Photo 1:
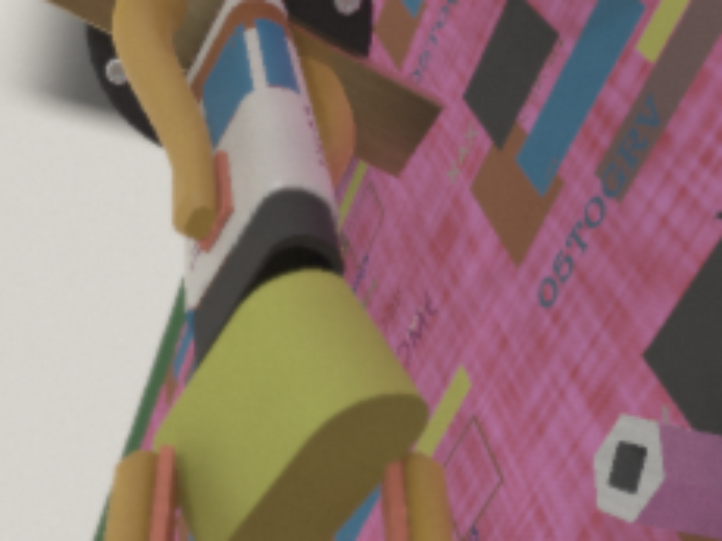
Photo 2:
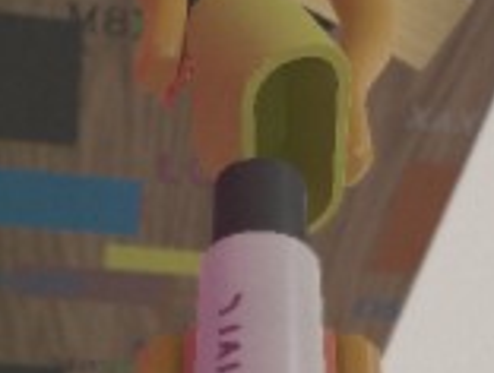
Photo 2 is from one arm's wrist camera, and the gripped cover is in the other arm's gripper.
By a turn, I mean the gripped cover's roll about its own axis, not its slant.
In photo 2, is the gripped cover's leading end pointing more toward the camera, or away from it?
Toward
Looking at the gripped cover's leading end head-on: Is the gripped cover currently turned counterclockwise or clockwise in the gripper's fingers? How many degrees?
Counterclockwise, 33 degrees
